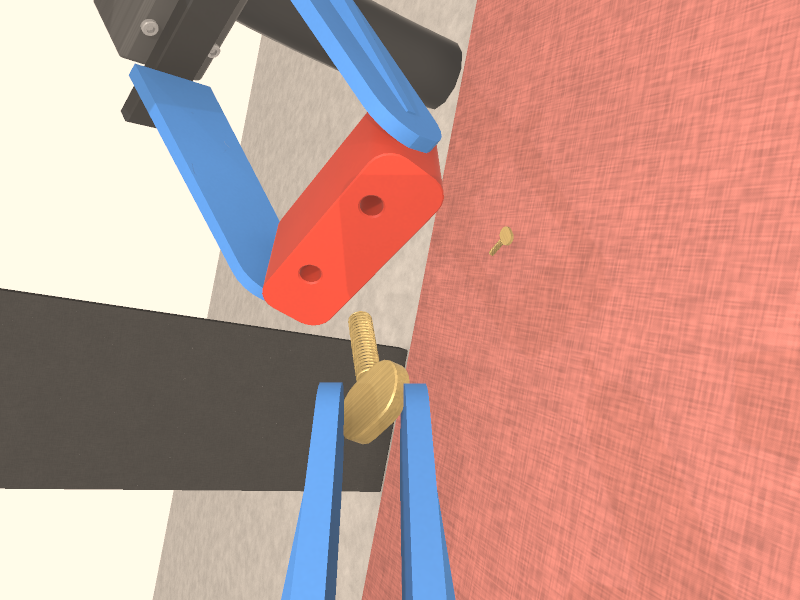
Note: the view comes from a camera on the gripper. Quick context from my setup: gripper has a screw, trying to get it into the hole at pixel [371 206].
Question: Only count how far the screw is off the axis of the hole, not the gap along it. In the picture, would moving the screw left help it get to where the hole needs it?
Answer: No
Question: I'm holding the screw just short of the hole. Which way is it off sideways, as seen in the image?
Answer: Left.
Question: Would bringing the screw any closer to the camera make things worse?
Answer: No
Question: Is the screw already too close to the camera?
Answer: No
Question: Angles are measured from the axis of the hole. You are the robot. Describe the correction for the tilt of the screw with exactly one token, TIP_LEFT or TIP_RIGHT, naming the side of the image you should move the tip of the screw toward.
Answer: TIP_RIGHT
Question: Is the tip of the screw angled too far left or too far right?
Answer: Too far left
